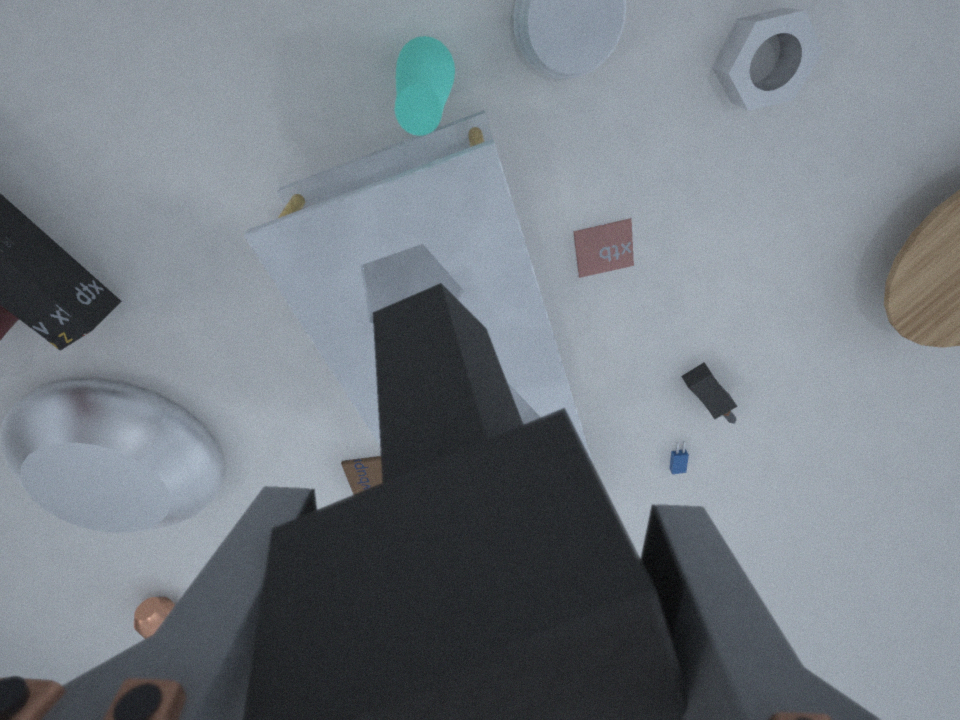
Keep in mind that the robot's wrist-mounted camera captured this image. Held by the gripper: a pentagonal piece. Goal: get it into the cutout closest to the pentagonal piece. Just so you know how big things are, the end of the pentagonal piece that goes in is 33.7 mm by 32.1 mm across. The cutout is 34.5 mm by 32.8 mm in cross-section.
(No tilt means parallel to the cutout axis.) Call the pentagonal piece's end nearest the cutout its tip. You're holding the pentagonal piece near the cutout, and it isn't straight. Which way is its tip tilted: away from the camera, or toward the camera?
away
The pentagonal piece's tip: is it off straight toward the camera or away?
Away, by 1.7°.
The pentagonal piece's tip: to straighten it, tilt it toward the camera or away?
Toward, by 1.7°.
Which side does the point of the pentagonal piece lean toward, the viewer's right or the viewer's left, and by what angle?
The viewer's left, 7.6°
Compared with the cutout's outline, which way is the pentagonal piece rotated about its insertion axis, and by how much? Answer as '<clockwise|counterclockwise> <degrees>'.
counterclockwise 1.7
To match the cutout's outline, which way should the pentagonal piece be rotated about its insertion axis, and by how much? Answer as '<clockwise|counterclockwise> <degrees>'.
clockwise 1.7
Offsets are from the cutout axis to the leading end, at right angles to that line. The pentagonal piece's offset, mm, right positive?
6 mm
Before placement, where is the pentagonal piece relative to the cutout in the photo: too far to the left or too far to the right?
It's too far to the right.
